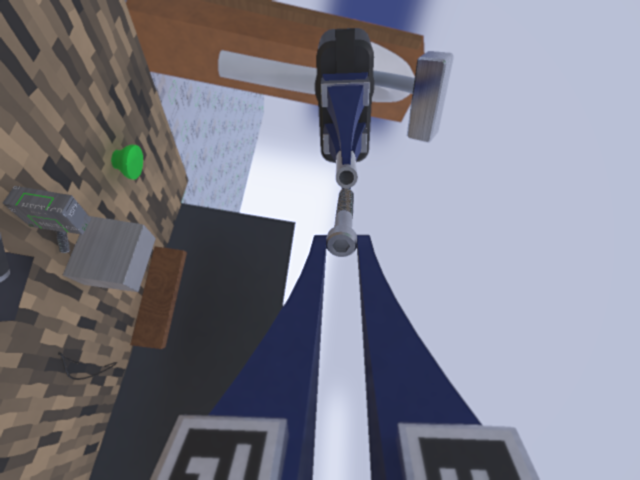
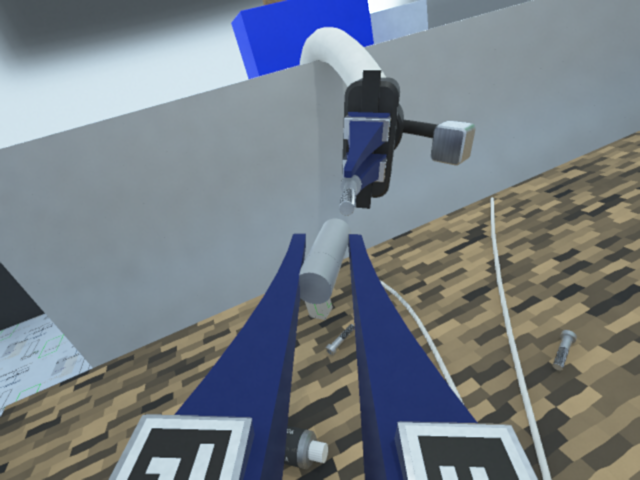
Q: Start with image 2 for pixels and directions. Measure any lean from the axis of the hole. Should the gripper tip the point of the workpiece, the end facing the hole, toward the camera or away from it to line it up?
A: Away from it
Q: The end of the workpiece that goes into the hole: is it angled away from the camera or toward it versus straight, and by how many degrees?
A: Toward the camera, 4.9°
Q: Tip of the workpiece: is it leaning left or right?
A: Right.
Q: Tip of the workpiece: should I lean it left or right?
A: Left.
